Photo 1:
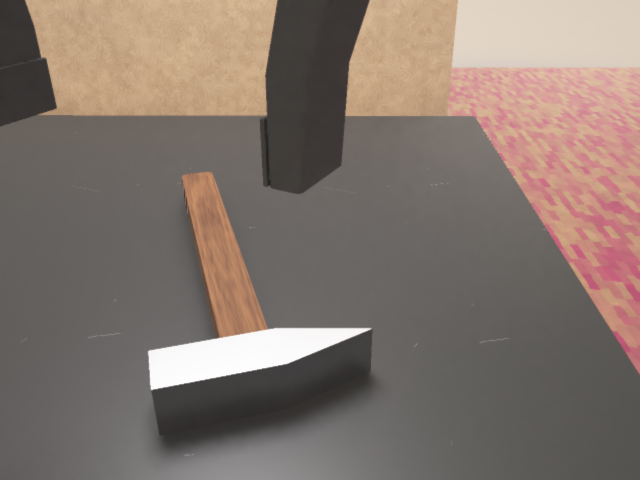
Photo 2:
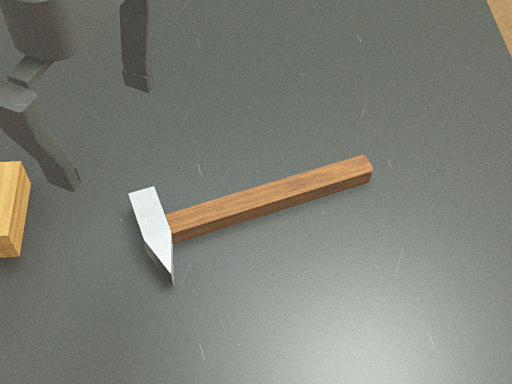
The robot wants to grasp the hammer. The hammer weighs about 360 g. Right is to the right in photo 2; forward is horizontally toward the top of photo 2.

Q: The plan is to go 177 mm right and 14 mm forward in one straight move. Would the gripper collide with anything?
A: No
